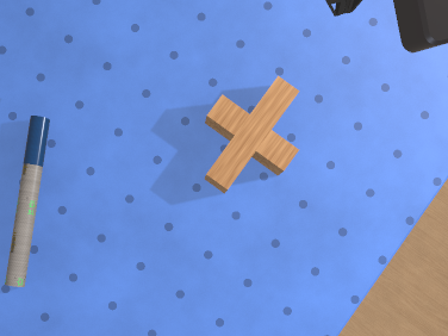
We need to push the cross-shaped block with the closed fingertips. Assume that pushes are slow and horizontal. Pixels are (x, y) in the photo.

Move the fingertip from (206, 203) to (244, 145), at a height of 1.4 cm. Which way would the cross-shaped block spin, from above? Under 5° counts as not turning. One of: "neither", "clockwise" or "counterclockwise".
neither
